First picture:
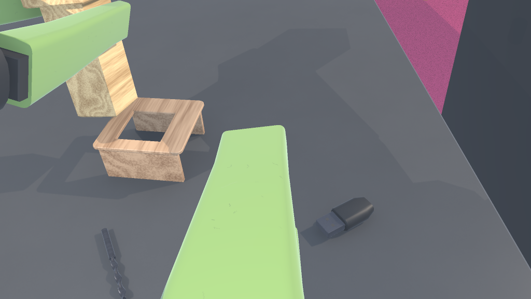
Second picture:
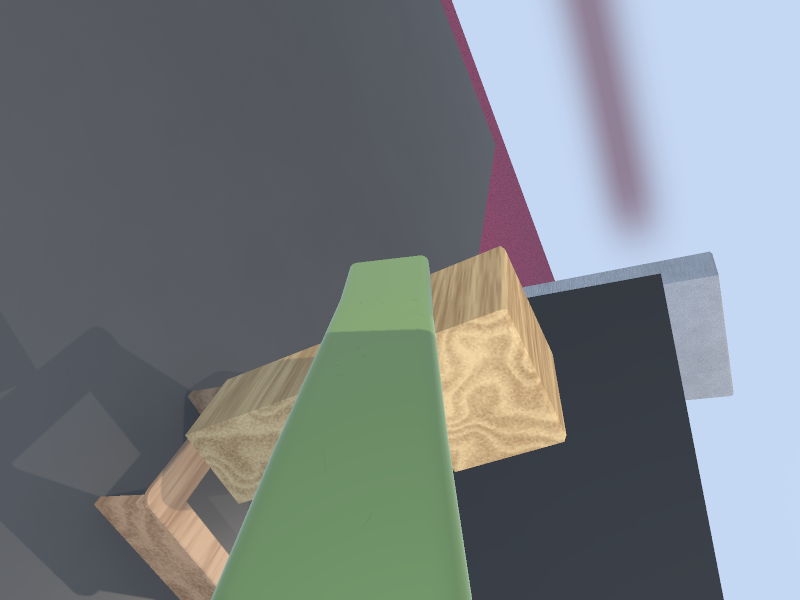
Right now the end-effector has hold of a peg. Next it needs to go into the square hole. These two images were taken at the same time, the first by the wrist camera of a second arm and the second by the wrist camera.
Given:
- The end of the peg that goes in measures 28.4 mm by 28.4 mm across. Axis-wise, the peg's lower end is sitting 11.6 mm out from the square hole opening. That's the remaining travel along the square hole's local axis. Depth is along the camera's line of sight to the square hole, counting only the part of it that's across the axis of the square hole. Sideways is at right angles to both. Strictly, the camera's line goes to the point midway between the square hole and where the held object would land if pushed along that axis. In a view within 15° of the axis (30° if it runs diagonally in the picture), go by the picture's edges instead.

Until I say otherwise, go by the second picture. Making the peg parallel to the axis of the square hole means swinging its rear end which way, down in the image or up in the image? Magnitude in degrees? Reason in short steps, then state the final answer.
Tip at (229, 440)
50 mm back along its center line: (362, 394)
If it were straight, that would be at (362, 427)
The difference has a component of 34.0 px up in the image
At about 3.5 px/mm, that's 34.0 / 3.5 = 9.7 mm
Its rear end leans asin(9.7 / 50) = 11° that way, so its tip points down in the image
=> down, 11 degrees
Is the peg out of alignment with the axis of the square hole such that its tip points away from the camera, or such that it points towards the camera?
towards
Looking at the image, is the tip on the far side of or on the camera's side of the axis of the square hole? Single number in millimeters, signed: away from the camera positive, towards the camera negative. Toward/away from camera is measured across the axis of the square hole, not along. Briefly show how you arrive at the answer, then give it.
The second picture: tip at (229, 440), square hole at (236, 494)
The first picture: tip at (109, 108), square hole at (146, 125)
Let g be the gap along the axis, d the offset away from the second picture's camera, and s the offset downward in the second picture
s ≈ -17.5 mm
In the second picture it looks -3.2 mm out along the axis: 0.73 g + 0.68 d + 0.04 s = -3.2
In the first picture it looks -20.0 mm across the axis (right is positive): 0.97 d + 0.25 s = -20.0
Solving: g = 11.6 mm, d = -16.1 mm
=> -16.1
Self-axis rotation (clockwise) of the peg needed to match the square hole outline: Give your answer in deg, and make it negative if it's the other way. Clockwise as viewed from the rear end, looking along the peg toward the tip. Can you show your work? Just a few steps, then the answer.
Across its tip, its midline runs from (206, 409) to (251, 469)
Matched to the square hole, that would run from (205, 411) to (252, 467)
So it's rolled about 4° clockwise
=> -4
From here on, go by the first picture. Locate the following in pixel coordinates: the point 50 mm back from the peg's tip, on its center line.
(85, 34)
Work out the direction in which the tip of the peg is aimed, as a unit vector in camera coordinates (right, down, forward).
[0.12, 0.87, 0.48]
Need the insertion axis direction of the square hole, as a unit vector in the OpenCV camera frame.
[0.05, 0.77, 0.64]
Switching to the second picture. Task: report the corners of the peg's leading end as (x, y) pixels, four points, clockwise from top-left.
(224, 385), (265, 443), (235, 499), (186, 436)
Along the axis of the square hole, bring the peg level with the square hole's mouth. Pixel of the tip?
(203, 442)
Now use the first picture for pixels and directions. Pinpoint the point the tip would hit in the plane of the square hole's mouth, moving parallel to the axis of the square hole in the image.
(113, 122)
